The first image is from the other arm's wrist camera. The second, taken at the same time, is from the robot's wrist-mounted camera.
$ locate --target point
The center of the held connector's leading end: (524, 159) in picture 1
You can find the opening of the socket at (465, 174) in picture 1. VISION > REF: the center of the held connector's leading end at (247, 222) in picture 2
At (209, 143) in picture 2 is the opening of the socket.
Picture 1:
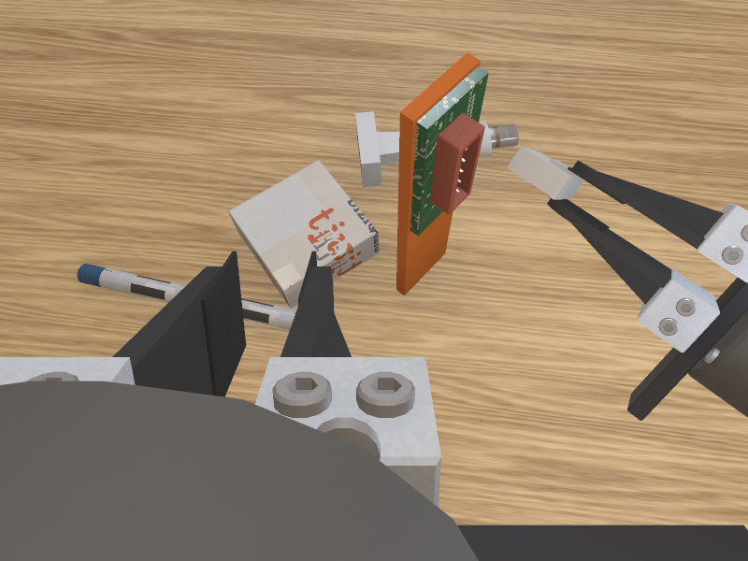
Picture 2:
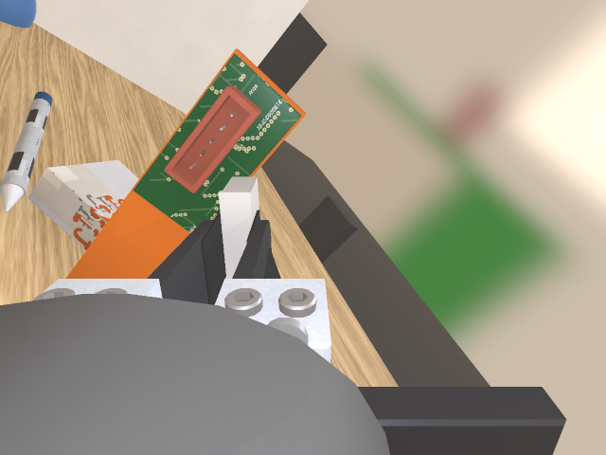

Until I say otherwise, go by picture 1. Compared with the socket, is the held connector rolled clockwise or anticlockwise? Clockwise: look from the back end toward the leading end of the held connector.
Anticlockwise
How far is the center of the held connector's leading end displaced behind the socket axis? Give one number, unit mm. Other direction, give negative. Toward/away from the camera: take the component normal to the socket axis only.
24
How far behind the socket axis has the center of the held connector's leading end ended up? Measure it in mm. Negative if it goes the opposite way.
24
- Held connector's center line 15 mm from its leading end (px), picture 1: (558, 181)
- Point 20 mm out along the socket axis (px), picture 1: (513, 207)
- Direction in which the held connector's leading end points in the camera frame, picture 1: [-0.74, -0.60, 0.31]
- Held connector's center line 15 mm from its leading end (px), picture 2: (241, 240)
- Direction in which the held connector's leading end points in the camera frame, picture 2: [0.00, -0.39, 0.92]
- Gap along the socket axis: 8 mm
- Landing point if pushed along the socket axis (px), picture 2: (250, 214)
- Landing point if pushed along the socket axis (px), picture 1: (507, 147)
